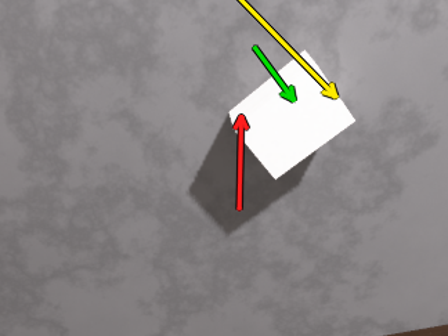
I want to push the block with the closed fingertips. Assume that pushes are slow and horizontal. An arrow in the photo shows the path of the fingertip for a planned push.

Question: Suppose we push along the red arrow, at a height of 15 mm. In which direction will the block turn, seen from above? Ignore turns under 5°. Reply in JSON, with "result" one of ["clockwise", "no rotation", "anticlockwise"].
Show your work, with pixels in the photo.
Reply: The push goes from [239, 208] to [241, 116].
In the photo, it goes mostly up.
The center of mass is at [289, 116].
The push's line passes left of the center of mass.
Pushing up, left of the center of mass, turns it clockwise.
Answer: {"result": "clockwise"}
